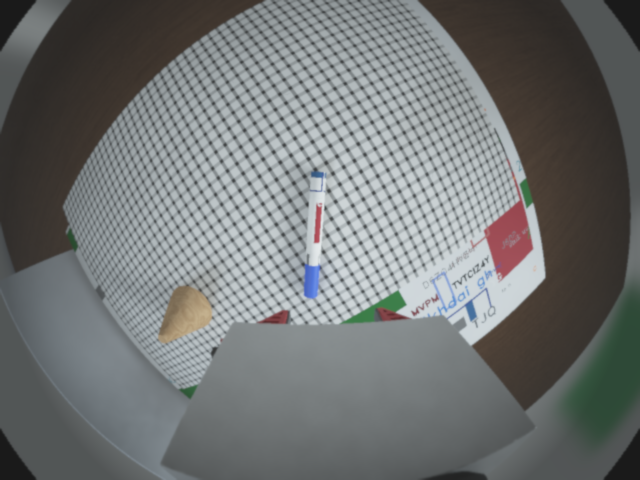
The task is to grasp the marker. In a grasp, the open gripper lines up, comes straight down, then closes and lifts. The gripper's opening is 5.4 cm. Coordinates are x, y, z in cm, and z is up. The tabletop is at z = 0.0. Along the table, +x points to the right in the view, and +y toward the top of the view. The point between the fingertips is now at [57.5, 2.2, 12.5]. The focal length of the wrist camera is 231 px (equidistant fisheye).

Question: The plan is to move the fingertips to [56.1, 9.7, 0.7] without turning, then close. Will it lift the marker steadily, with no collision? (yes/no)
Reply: yes

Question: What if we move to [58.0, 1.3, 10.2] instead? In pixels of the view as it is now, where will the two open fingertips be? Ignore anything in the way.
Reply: [301, 308] and [372, 306]

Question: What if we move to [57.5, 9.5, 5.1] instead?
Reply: [297, 194] and [358, 193]

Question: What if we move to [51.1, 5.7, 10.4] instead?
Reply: [205, 253] and [277, 253]

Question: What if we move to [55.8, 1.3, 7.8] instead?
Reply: [277, 293] and [341, 293]

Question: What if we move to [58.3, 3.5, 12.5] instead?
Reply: [302, 297] and [388, 295]

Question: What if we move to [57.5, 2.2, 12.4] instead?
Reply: [291, 314] and [373, 312]

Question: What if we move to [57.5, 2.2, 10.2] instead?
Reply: [293, 298] and [367, 297]

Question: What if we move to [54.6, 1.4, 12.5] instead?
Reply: [249, 323] and [330, 324]
